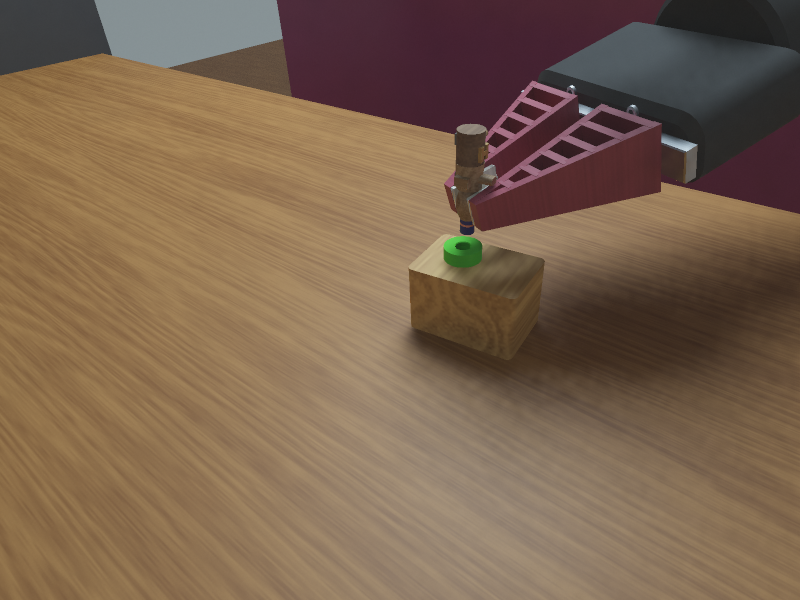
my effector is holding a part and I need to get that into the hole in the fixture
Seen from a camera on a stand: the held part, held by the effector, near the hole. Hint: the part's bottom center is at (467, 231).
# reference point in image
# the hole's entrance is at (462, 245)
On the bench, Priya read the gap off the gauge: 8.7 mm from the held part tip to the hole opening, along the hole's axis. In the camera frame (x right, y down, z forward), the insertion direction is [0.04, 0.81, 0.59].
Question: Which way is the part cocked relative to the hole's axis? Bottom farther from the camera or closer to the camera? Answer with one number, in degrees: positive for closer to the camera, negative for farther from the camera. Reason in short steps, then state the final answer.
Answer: Bottom at (467, 231)
30 mm back along its center line: (470, 161)
If it were straight, that would be at (468, 160)
The difference has a component of 0.7 px closer to the camera
At about 1.05 px/mm, that's 0.7 / 1.05 = 0.7 mm
Its rear end leans asin(0.7 / 30) = 1° that way, so its bottom points farther from the camera
So: -1

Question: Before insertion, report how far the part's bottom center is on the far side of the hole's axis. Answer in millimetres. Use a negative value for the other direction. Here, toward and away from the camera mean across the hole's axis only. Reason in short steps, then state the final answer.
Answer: Bottom at (467, 231), hole at (462, 245)
Gap along the axis ≈ 8.7 mm
Pushed straight in, it lands at (466, 250)
Its miss has a component of 4.4 px closer to the camera
Scale that way ≈ 1.24 px/mm
Offset = 4.4 / 1.24 = 3.5 mm
So: -3.5
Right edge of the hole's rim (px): (470, 245)
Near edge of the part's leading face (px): (466, 235)
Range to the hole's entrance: 23.9 cm
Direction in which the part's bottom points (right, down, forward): [0.03, 0.80, 0.60]
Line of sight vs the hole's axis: 59 degrees
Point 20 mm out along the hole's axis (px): (463, 202)
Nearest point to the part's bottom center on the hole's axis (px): (463, 227)
